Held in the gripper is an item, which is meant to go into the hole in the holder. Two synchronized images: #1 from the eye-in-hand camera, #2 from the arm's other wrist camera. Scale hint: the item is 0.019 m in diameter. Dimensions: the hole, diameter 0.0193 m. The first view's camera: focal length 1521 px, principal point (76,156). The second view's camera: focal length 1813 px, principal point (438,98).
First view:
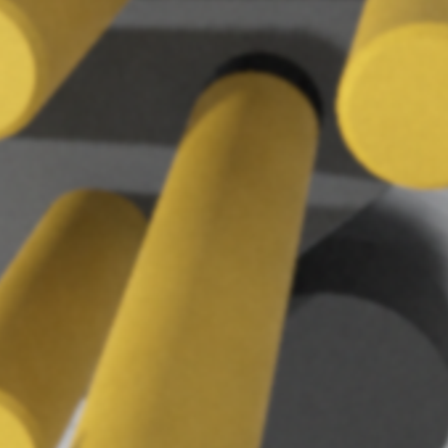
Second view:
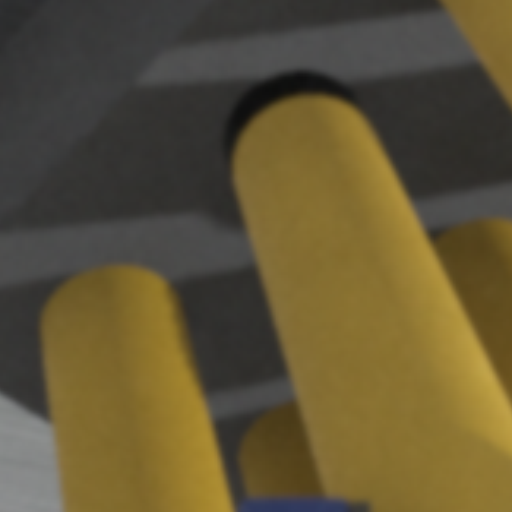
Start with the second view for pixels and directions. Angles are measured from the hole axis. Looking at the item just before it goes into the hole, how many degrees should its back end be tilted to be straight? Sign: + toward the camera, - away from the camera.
-5.1°
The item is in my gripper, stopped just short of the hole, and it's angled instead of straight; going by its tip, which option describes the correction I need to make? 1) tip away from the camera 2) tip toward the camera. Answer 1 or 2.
2
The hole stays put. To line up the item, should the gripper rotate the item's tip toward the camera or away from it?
Rotate the tip 5.1° toward the camera.
